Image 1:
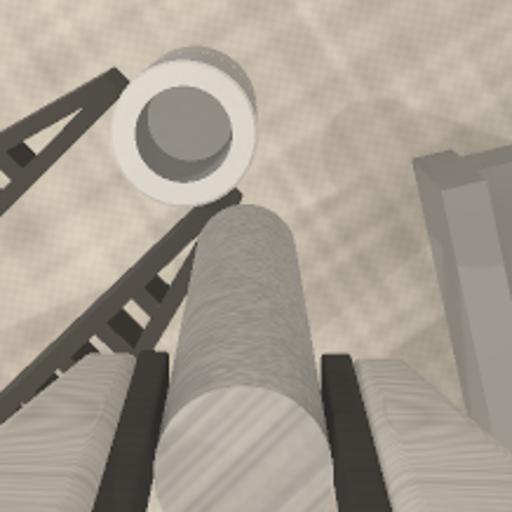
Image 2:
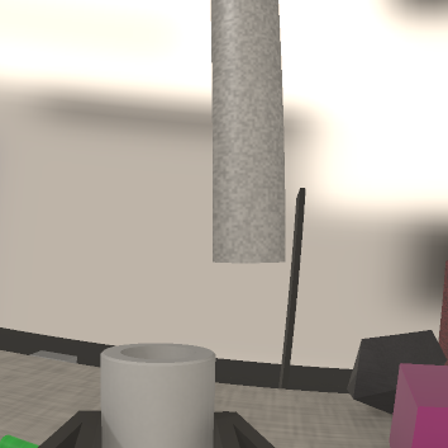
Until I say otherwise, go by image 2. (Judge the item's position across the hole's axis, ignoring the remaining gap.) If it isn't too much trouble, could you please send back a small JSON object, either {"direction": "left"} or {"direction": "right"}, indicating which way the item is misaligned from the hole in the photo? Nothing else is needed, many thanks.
{"direction": "right"}
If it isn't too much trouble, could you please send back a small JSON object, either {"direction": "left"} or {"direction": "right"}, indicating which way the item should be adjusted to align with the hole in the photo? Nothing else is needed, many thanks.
{"direction": "left"}
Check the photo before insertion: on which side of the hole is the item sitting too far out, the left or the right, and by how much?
The right, 14.9 mm
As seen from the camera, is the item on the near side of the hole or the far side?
near
